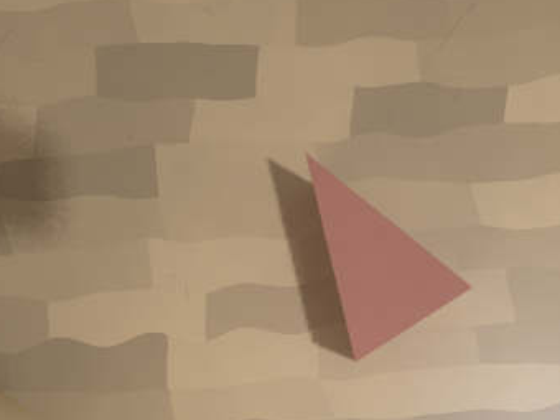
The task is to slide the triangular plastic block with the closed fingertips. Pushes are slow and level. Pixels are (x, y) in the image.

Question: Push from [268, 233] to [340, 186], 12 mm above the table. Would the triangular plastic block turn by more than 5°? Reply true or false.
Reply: true

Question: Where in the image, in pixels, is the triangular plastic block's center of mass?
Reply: [376, 275]
